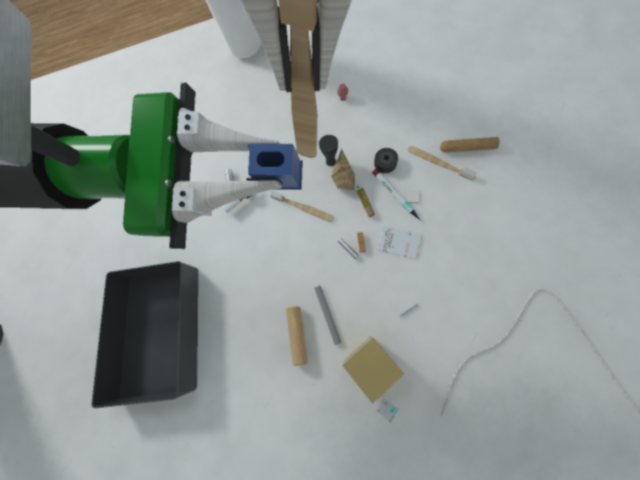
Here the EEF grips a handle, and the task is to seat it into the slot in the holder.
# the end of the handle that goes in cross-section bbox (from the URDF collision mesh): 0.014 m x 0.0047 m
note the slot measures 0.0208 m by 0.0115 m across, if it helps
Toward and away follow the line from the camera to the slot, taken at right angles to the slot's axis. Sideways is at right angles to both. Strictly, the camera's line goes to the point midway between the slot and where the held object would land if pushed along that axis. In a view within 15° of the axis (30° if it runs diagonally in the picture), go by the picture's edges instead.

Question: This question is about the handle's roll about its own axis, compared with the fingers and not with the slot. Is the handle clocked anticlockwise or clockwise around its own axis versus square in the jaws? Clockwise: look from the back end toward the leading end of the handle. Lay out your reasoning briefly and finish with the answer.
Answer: Across its leading end, its midline runs from (300, 153) to (312, 157)
Square in the fingers, that would run from (300, 155) to (313, 155)
So it's rolled about 20° clockwise
So: Clockwise
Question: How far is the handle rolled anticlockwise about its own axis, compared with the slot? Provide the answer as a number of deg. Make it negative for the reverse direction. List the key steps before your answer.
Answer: Across its leading end, its midline runs from (300, 153) to (312, 157)
Matched to the slot, that would run from (300, 155) to (313, 155)
So it's rolled about 14° clockwise
So: -14
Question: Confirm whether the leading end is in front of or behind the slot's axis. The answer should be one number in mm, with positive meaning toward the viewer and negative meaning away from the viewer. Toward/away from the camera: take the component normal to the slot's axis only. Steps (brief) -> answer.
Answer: Leading end at (306, 155), slot at (270, 159)
Gap along the axis ≈ 9.4 mm
Pushed straight in, it lands at (308, 160)
Its miss has a component of 19.8 px toward the viewer
Scale that way ≈ 1.35 px/mm
Offset = 19.8 / 1.35 = 14.7 mm
So: 14.7
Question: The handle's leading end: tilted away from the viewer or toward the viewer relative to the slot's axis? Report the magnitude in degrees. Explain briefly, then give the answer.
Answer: Leading end at (306, 155)
50 mm back along its center line: (304, 109)
If it were straight, that would be at (293, 118)
The difference has a component of 2.4 px away from the viewer
At about 1.92 px/mm, that's 2.4 / 1.92 = 1.2 mm
Its back end leans asin(1.2 / 50) = 1° that way, so its leading end points toward the viewer
So: Toward, 1°
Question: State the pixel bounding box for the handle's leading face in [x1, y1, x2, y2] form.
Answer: [300, 152, 312, 158]
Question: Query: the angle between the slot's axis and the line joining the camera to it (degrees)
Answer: 25°
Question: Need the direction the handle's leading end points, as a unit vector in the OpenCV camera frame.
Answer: [-0.02, 0.15, 0.99]
